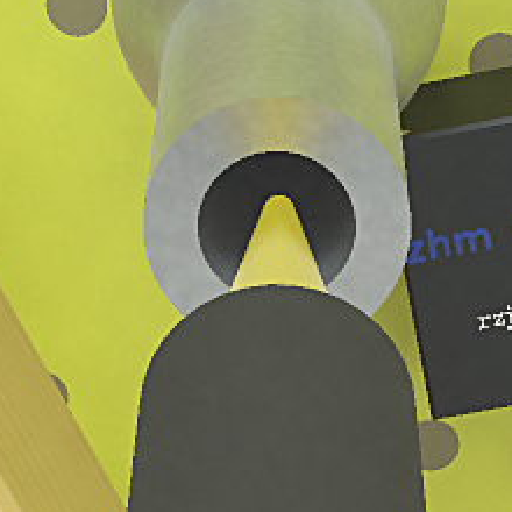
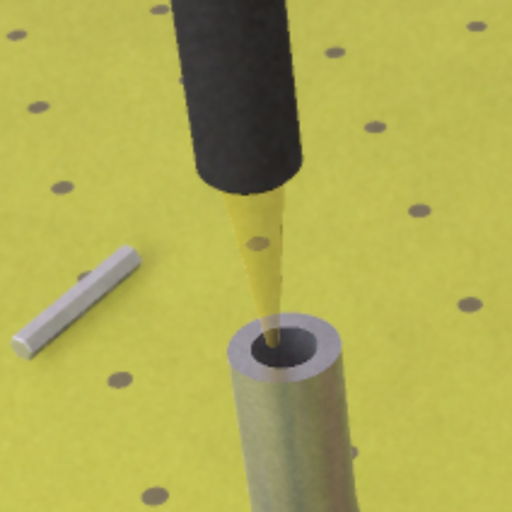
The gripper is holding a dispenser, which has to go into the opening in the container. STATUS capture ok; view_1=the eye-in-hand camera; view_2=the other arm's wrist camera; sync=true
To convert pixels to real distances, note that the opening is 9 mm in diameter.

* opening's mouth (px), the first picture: [276, 227]
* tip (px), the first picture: [278, 209]
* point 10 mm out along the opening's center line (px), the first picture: [276, 294]
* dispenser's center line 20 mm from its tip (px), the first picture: [278, 350]
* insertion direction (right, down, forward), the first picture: [-0.01, -0.52, 0.86]
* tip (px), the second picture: [273, 343]
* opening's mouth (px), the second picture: [284, 347]
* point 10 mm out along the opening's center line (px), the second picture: [276, 285]
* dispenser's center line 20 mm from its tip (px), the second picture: [256, 215]
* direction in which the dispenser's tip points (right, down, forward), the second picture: [0.03, 0.70, 0.71]
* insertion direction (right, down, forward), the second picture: [0.03, 0.70, 0.71]
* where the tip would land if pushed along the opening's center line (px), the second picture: [274, 349]
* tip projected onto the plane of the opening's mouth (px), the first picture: [278, 203]
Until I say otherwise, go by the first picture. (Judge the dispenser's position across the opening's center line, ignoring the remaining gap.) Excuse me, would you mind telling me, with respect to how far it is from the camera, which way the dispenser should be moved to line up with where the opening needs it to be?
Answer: Farther from the camera
